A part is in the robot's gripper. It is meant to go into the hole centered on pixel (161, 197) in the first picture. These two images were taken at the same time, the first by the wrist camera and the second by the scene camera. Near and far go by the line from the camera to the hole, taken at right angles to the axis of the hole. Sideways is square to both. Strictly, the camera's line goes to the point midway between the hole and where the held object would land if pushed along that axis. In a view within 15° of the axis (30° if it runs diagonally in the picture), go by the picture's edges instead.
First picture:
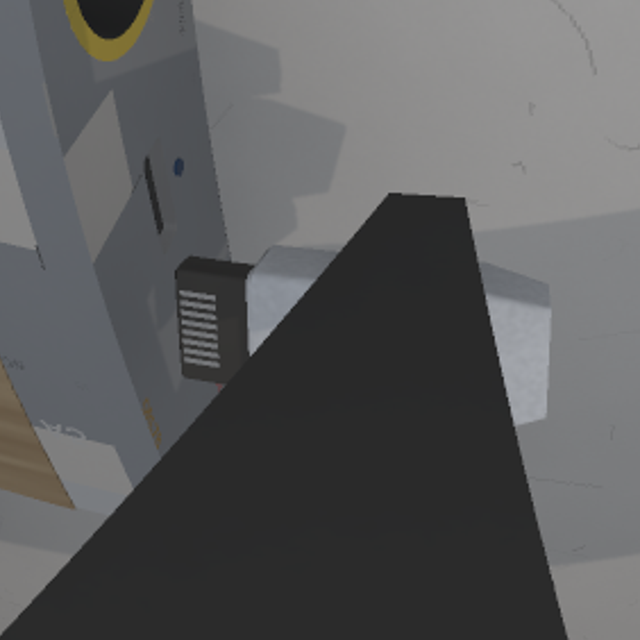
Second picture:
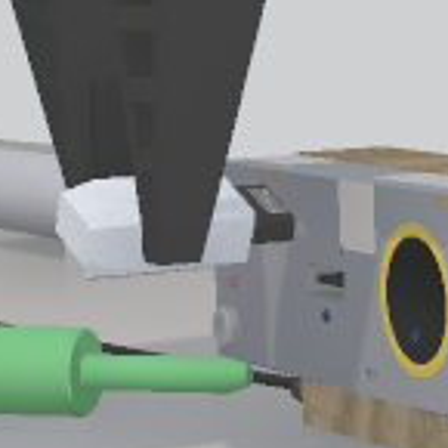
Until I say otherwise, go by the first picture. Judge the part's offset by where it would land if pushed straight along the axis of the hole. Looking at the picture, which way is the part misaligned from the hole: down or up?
Down
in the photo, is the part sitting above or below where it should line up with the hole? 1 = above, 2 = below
2
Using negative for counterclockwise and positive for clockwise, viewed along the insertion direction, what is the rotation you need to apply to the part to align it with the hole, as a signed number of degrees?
-23°
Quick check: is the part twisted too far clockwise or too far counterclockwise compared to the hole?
clockwise
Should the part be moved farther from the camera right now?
Yes
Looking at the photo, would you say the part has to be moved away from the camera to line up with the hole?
Yes
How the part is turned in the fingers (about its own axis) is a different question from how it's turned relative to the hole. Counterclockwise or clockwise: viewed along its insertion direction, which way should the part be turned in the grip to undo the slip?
It should be turned counterclockwise in the grip.
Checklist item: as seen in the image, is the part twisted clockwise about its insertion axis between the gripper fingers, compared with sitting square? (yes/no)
Yes
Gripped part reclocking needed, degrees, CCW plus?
+23°
